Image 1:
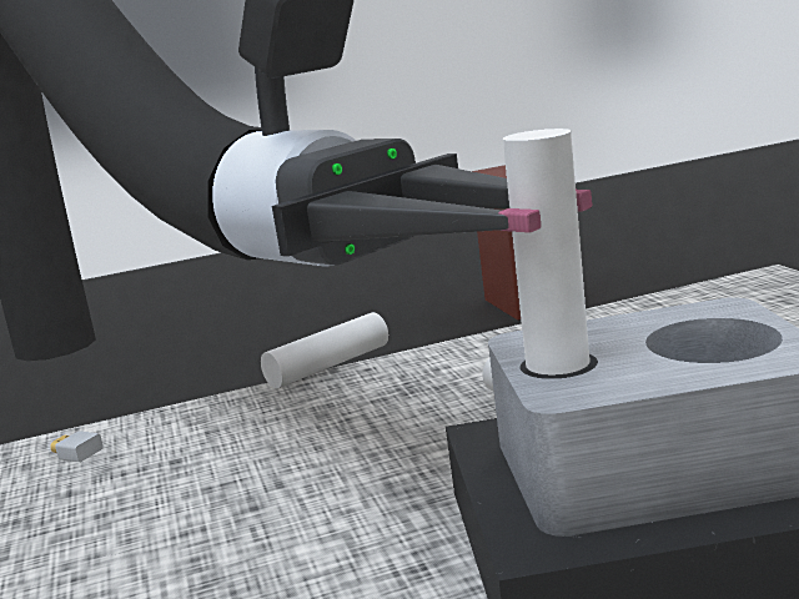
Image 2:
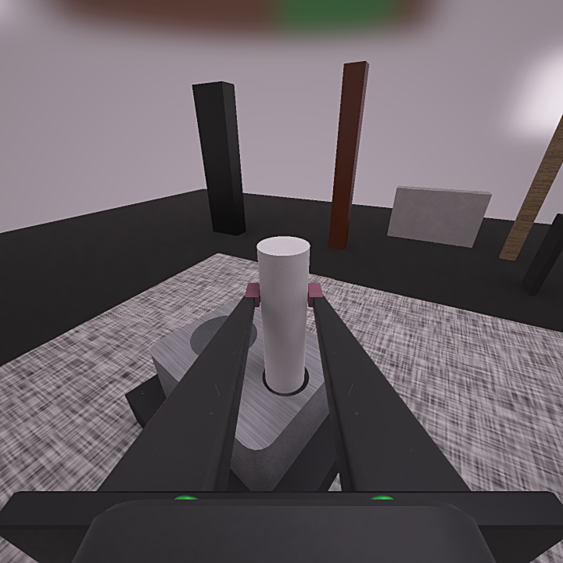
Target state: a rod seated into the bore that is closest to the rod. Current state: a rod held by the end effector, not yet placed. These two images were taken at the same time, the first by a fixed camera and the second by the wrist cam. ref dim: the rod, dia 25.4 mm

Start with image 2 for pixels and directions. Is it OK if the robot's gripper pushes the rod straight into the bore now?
Yes. It's lined up and straight, so guide it straight in.
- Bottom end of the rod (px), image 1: [557, 362]
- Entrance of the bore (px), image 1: [558, 364]
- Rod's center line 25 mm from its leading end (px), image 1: [552, 303]
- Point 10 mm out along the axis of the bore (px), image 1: [556, 340]
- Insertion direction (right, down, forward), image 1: [0.14, 0.95, 0.28]
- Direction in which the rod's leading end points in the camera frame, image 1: [0.13, 0.95, 0.28]
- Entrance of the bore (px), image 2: [285, 375]
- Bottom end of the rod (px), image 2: [284, 376]
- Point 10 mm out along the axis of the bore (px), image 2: [285, 365]
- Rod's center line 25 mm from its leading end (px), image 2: [284, 348]
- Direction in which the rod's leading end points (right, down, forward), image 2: [0.01, 0.87, 0.50]
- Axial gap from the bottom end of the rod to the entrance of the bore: 0.02 cm
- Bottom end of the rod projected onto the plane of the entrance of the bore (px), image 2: [284, 376]
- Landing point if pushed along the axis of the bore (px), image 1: [557, 363]

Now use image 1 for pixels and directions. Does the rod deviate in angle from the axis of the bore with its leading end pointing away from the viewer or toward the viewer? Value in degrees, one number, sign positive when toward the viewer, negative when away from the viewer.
0
